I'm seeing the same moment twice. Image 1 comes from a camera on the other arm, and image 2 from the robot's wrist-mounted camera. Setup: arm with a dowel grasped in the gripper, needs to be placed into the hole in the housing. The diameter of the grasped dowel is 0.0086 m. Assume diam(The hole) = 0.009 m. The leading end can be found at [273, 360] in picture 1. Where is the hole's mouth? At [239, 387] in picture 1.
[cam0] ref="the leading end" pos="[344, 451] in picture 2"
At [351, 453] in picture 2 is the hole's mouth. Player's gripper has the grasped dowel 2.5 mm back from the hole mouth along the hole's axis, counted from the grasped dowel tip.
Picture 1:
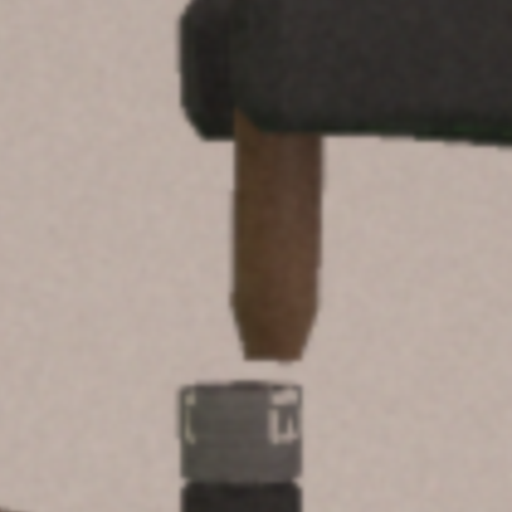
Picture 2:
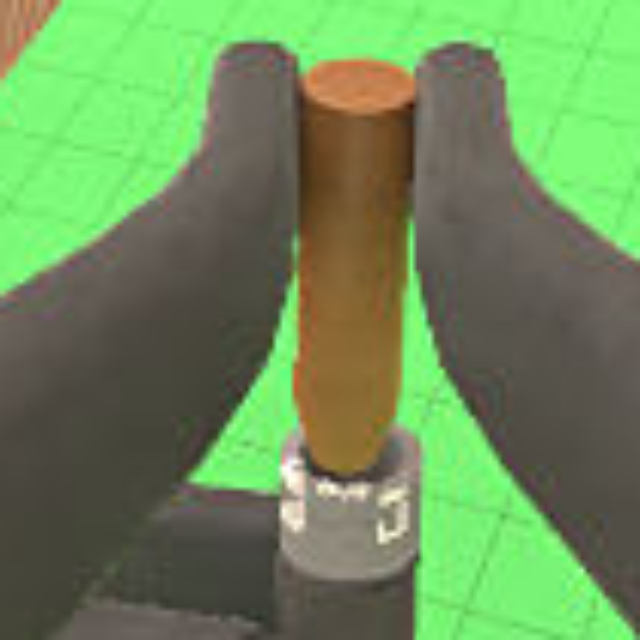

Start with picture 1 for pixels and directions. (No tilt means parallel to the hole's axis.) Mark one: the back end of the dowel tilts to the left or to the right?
right

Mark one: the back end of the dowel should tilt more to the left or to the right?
left

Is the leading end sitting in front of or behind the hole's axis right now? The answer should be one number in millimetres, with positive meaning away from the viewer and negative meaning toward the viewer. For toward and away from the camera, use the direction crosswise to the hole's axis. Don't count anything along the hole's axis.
+1
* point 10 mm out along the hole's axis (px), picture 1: [238, 282]
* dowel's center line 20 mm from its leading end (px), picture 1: [279, 147]
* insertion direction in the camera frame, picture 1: [0.02, 0.98, 0.20]
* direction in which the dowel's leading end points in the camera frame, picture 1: [-0.03, 0.98, 0.17]
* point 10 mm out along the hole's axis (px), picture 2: [354, 351]
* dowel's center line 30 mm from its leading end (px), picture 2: [358, 130]
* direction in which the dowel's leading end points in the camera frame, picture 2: [-0.04, 0.90, 0.44]
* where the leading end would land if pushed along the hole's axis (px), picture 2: [344, 477]
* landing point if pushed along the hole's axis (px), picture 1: [273, 386]

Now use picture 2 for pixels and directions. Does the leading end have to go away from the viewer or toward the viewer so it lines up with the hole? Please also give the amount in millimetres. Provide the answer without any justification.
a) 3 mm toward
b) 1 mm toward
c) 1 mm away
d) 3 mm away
d

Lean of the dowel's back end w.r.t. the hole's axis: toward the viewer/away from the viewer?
toward

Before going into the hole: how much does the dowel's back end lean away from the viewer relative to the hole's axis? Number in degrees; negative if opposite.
-3
